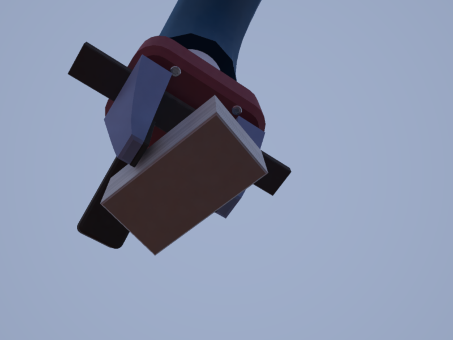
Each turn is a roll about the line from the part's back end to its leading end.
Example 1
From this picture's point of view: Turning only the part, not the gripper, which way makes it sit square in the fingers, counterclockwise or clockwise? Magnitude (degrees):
18° counterclockwise
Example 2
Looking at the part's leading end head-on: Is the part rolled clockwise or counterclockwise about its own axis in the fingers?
clockwise
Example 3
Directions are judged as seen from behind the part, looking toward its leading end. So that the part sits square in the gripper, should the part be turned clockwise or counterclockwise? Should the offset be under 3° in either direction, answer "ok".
clockwise
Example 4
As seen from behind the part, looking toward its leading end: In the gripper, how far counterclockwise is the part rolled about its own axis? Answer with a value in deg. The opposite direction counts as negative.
18
